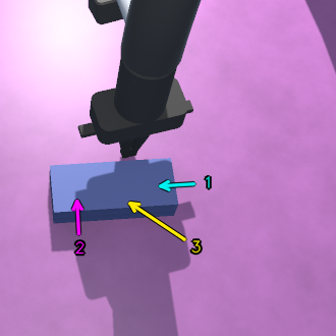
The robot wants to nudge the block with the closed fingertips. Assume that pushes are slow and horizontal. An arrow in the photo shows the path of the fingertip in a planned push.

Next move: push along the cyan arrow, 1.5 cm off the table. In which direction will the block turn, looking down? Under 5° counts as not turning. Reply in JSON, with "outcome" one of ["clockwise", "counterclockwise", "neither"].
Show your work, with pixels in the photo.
The push goes from (194, 183) to (160, 186).
In the photo, it goes mostly left.
The center of mass is at (112, 190).
The push's line passes through the center of mass.
Pushing left, through the center of mass, slides it with almost no turn.
Answer: {"outcome": "neither"}
